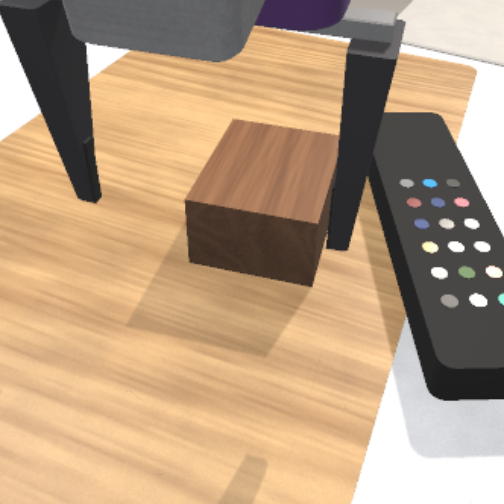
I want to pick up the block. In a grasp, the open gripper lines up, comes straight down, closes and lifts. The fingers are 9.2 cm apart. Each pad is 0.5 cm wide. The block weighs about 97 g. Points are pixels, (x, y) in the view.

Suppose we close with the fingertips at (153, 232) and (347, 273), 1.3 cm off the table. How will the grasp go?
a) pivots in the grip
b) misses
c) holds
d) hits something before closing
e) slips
c
